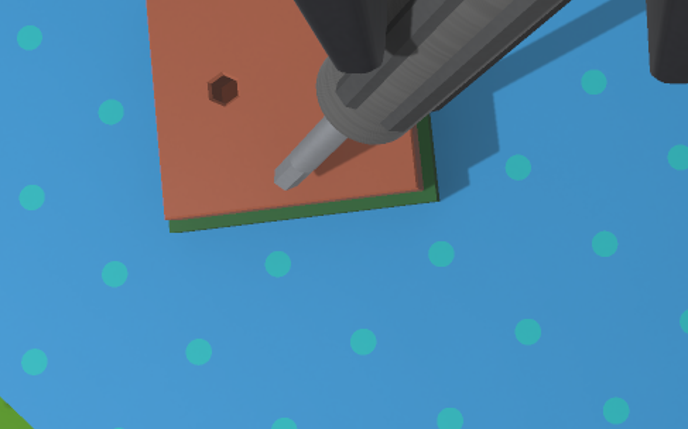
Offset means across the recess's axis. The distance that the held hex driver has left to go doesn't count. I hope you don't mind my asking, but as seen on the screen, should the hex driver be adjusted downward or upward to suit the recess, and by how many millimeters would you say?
Upward, 10.7 mm
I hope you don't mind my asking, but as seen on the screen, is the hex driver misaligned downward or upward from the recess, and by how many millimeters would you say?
Downward, 10.7 mm
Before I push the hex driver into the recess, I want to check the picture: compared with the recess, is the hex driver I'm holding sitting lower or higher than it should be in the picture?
lower
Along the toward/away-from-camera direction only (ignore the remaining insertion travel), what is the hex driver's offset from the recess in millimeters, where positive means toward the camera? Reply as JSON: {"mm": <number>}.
{"mm": 15.2}
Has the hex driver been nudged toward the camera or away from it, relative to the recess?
Toward it
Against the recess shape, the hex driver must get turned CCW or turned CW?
CCW
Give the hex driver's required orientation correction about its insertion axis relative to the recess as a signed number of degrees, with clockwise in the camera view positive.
-9°
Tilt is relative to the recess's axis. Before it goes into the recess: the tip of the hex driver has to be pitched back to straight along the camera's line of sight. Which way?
Toward the lens
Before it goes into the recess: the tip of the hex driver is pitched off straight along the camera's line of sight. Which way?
Away from the lens
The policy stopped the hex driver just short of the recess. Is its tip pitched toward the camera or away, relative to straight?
Its tip is pitched away from the camera.
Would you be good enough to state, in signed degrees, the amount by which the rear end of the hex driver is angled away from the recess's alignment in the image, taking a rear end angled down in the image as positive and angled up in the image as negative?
-23°
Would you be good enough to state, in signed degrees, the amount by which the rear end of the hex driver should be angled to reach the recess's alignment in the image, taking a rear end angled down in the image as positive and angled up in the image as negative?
+23°
